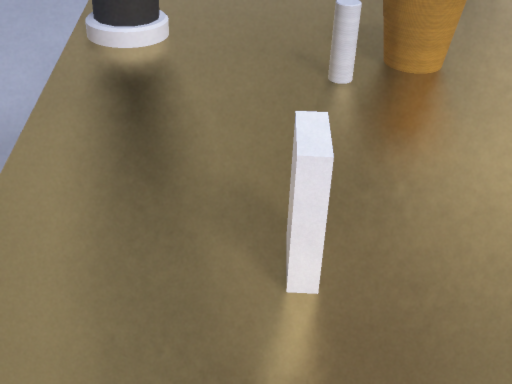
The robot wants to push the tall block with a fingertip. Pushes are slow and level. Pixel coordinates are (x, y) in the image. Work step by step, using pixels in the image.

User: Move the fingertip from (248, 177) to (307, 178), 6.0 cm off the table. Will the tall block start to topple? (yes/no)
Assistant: Center of mass: (306, 202)
The push is 6.0 cm up, and the edge of the base is 0.9 cm past the center of mass.
Tipping takes table friction over about 0.1, and most tables have more.
Answer: yes
